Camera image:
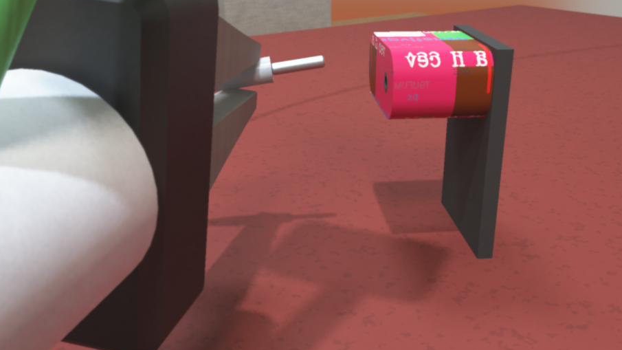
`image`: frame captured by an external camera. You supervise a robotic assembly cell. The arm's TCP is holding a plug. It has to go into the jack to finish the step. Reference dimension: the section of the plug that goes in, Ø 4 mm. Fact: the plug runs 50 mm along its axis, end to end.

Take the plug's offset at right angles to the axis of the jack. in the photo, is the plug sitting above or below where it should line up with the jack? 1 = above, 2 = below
1

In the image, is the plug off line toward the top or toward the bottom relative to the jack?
Toward the top

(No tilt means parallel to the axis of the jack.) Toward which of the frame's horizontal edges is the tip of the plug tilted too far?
Toward the top edge

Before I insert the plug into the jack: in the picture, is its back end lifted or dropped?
Dropped

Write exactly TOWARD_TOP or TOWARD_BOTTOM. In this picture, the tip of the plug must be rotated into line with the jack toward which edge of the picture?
TOWARD_BOTTOM
